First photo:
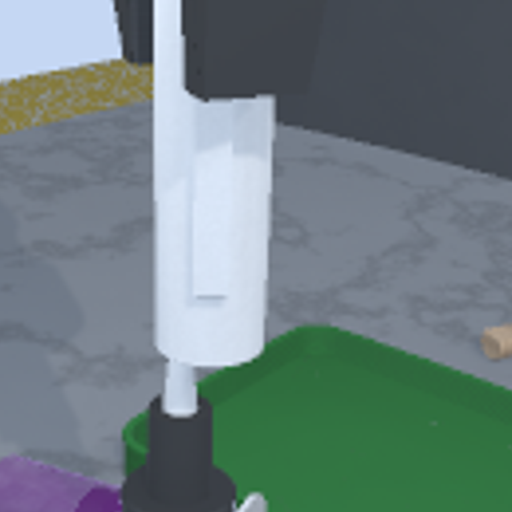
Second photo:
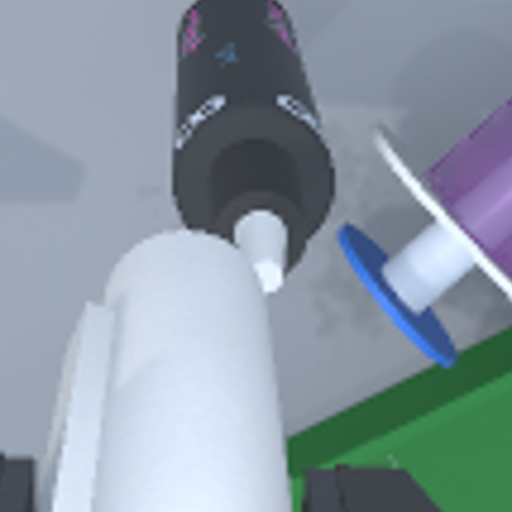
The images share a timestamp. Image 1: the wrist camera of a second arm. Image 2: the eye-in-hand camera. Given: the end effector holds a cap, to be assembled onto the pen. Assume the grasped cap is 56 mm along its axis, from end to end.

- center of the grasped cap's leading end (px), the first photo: [209, 343]
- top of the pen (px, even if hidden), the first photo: [181, 348]
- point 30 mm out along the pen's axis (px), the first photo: [182, 153]
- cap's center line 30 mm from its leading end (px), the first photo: [213, 136]
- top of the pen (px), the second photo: [265, 277]
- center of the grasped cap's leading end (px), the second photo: [184, 307]
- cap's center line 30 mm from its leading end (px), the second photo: [183, 495]
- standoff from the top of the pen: 4.2 mm
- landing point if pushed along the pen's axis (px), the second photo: [185, 287]
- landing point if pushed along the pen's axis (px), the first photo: [208, 370]
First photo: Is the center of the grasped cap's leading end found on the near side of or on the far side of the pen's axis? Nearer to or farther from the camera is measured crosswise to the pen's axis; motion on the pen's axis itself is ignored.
near side
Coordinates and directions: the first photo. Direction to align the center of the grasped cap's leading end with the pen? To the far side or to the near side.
far side
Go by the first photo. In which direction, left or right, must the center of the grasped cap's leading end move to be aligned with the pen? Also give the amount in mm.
left, 4.1 mm
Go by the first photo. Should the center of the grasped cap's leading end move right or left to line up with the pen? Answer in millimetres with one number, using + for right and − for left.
-4.1
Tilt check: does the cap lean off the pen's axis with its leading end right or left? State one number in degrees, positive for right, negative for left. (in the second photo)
0
